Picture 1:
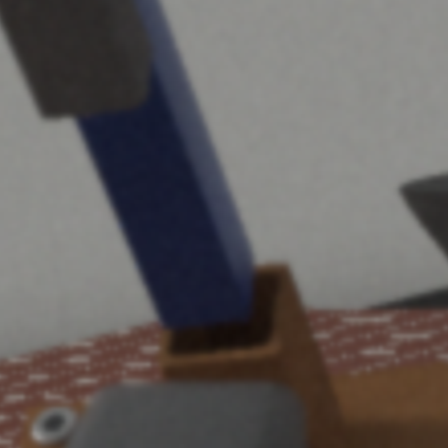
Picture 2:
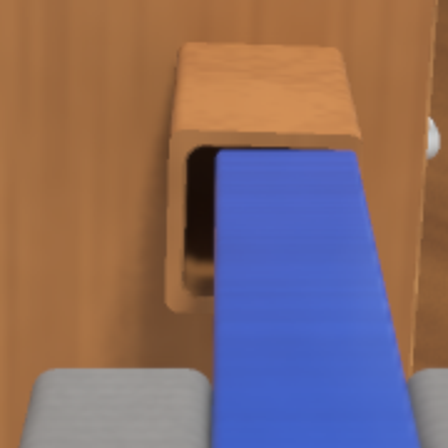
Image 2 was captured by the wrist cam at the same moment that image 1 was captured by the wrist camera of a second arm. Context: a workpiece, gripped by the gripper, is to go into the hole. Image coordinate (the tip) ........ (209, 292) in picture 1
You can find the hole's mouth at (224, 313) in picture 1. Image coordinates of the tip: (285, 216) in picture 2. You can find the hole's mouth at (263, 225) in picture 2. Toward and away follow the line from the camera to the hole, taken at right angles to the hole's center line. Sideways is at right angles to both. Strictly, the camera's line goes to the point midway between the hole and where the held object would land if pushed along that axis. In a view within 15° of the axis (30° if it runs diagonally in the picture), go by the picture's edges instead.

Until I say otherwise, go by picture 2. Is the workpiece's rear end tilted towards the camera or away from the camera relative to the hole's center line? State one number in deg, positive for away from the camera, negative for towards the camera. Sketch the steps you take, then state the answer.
Tip at (285, 216)
30 mm back along its center line: (297, 347)
If it were straight, that would be at (297, 347)
The difference has a component of 0.0 px away from the camera
At about 13.26 px/mm, that's 0.0 / 13.26 = 0.0 mm
Its rear end leans asin(0.0 / 30) = 0° that way
So: 0
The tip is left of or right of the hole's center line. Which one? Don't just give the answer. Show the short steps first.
Tip at (285, 216), hole at (263, 225)
Gap along the axis ≈ 2.3 mm
Pushed straight in, it lands at (284, 208)
Its miss has a component of 22.7 px right
Scale that way ≈ 11.75 px/mm
Offset = 22.7 / 11.75 = 1.9 mm
So: right
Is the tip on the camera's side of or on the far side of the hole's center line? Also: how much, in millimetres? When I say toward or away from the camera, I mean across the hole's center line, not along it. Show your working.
Picture 2: tip at (285, 216), hole at (263, 225)
Picture 1: tip at (209, 292), hole at (224, 313)
Let g be the gap along the axis, d the offset away from picture 2's camera, and s the offset to the right in picture 2
s ≈ 1.9 mm
In picture 2 it looks -0.6 mm out along the axis: 0.31 g + 0.95 d - 0.02 s = -0.6
In picture 1 it looks 3.2 mm out along the axis: 0.72 g - 0.17 d + 0.67 s = 3.2
Solving: g = 2.4 mm, d = -1.4 mm
So: 1.4 mm to the camera's side
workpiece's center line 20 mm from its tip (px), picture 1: (166, 184)
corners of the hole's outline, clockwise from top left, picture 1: (180, 281), (278, 270), (269, 345), (168, 357)
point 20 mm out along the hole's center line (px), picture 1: (181, 205)
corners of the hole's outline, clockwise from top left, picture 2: (187, 147), (345, 152), (337, 301), (182, 296)
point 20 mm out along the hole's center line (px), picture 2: (267, 306)
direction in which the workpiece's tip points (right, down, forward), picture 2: [0.00, -0.33, 0.94]
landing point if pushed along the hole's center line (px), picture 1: (213, 304)
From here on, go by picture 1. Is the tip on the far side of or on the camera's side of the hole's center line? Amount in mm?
2.2 mm to the far side
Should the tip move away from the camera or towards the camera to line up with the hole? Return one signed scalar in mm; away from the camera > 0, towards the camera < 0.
-2.2
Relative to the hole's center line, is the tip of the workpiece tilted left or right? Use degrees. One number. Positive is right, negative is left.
0
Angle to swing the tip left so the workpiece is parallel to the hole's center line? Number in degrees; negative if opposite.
0
